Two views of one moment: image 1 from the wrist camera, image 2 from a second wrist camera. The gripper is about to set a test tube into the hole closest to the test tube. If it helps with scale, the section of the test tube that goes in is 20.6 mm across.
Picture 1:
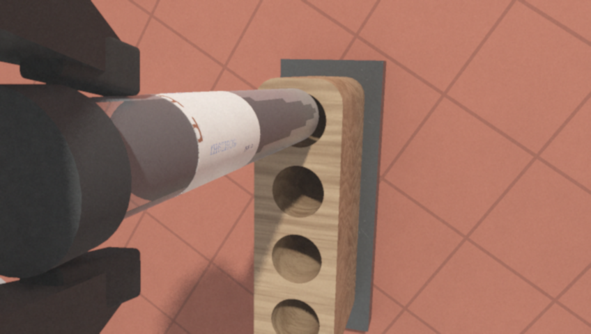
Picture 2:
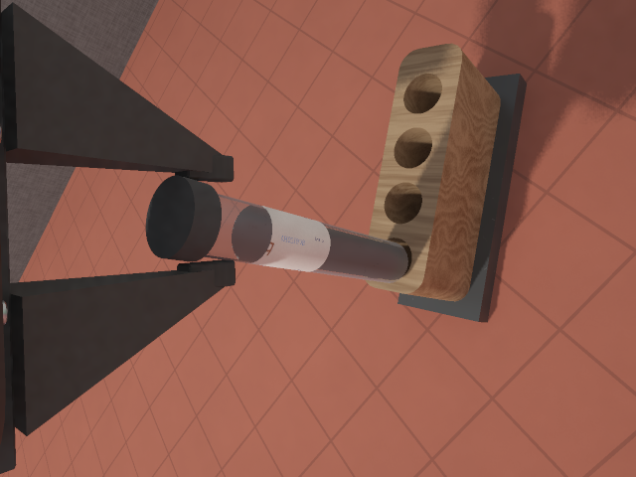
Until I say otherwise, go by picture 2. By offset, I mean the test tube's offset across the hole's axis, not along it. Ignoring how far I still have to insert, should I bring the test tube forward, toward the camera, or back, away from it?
I should bring it back.
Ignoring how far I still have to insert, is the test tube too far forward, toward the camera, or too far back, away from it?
It's too far forward.
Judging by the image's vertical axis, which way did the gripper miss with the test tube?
Down
